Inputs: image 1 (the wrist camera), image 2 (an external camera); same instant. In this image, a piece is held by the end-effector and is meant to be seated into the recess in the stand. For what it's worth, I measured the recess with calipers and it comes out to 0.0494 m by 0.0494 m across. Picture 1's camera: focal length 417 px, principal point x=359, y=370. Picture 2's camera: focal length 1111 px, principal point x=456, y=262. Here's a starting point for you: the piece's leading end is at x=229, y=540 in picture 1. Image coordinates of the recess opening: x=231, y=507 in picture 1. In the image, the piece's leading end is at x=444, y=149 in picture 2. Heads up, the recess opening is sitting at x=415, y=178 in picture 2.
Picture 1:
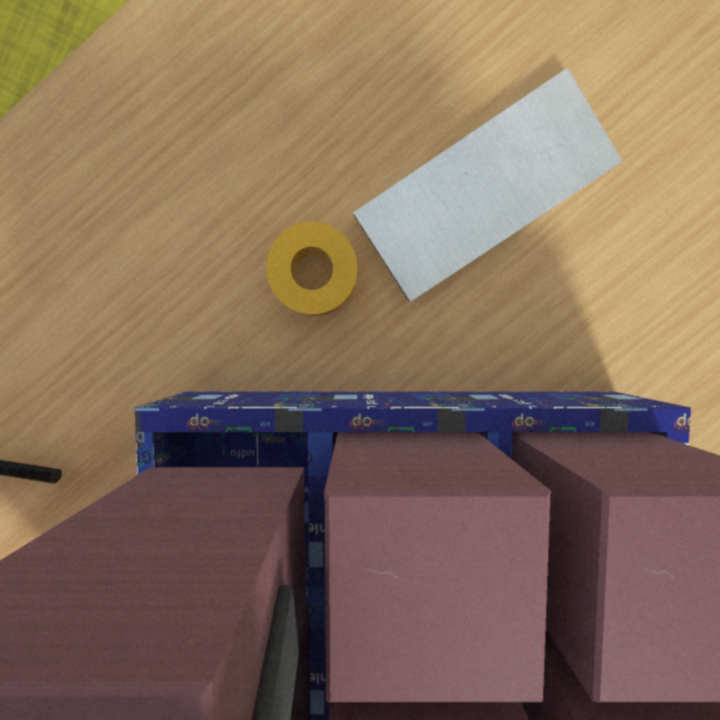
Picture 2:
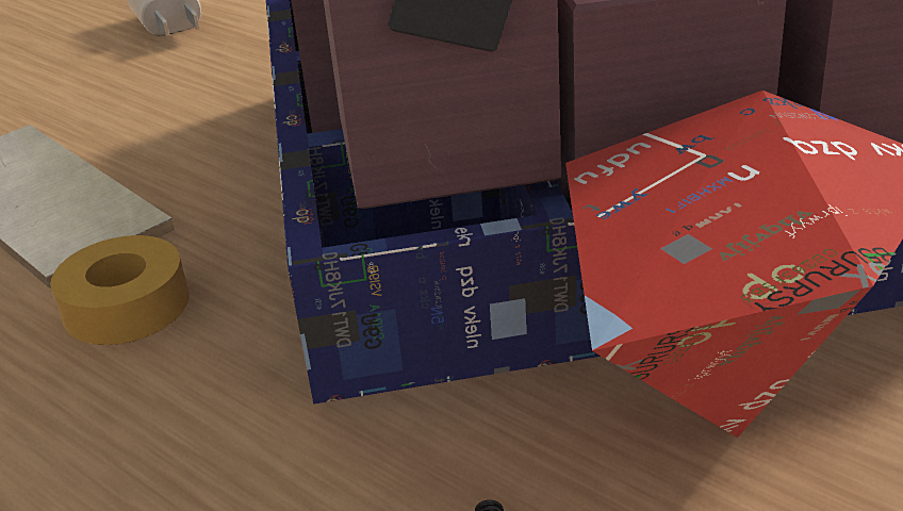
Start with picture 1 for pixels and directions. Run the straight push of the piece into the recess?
Not yet. Move the piece 1.1 mm left and 7.7 mm up in the image. Then guide it straight in.
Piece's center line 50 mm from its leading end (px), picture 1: x=147, y=668
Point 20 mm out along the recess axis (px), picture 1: x=209, y=537
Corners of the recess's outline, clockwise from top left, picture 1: x=152, y=432, x=307, y=432, x=309, y=581, x=158, y=581
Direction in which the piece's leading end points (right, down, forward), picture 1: [0.00, -0.08, 1.00]
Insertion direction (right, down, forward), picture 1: [0.00, -0.08, 1.00]
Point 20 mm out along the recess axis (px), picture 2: x=407, y=104
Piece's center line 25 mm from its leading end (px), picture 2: x=435, y=52
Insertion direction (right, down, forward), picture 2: [0.07, 0.83, 0.56]
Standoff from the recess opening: 6.3 mm
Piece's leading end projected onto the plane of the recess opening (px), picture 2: x=446, y=172
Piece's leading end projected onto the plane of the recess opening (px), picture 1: x=235, y=531
